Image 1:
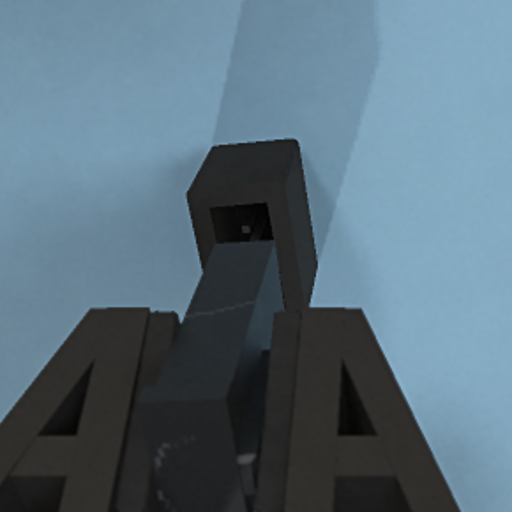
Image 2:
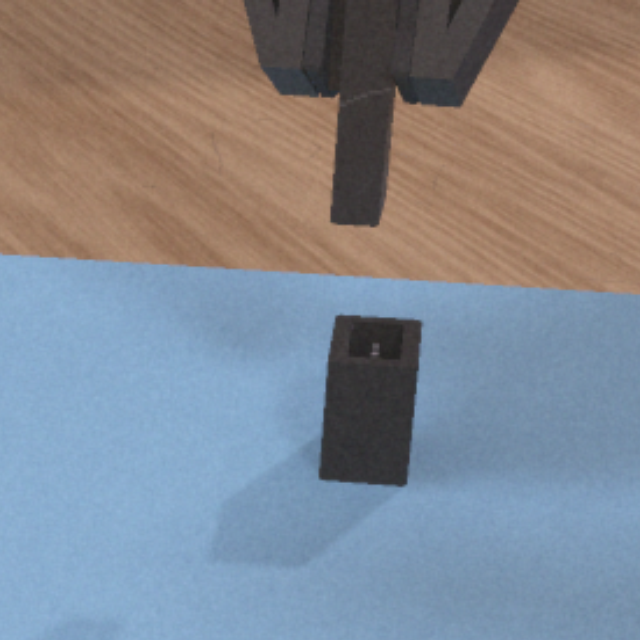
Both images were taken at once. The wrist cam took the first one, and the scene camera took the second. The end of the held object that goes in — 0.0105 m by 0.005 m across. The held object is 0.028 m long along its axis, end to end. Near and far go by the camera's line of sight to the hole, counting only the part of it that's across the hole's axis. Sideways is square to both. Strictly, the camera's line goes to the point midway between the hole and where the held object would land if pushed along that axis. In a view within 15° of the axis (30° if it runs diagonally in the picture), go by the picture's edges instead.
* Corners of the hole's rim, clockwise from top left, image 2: (352, 321), (404, 324), (400, 360), (347, 356)
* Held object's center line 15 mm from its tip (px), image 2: (370, 68)
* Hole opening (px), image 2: (376, 340)
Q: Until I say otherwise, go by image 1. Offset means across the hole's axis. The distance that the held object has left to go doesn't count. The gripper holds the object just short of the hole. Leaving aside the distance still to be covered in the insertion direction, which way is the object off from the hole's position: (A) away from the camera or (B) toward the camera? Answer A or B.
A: B
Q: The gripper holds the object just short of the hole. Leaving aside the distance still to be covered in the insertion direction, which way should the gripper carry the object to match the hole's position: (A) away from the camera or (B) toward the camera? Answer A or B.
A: A
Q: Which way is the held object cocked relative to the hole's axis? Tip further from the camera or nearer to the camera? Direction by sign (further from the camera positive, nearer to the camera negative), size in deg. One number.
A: 0
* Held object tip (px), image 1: (254, 298)
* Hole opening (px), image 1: (248, 259)
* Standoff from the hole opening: 14.9 mm
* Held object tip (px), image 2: (358, 211)
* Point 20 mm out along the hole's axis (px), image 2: (392, 159)
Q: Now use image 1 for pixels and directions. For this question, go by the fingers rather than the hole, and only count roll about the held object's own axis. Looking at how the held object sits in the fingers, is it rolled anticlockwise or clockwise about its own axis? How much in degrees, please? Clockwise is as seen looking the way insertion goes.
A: Anticlockwise, 3°
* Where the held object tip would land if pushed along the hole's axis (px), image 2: (347, 345)
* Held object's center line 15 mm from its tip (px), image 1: (228, 383)
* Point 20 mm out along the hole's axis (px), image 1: (215, 352)
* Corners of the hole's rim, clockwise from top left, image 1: (209, 207), (267, 202), (285, 307), (230, 312)
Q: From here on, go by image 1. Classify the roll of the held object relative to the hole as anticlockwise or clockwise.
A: Clockwise
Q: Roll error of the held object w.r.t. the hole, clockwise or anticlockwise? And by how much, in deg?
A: Clockwise, 2°
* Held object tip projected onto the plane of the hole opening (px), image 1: (274, 234)
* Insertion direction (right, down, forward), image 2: [0.00, 0.88, 0.48]
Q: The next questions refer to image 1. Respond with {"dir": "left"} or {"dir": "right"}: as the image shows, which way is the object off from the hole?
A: {"dir": "right"}
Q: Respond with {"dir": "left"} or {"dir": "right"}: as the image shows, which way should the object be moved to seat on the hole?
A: {"dir": "left"}
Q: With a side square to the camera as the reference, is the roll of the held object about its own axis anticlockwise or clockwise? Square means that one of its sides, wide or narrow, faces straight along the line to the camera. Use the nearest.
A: Anticlockwise
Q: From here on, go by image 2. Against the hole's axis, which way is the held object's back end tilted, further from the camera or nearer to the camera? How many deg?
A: 0°
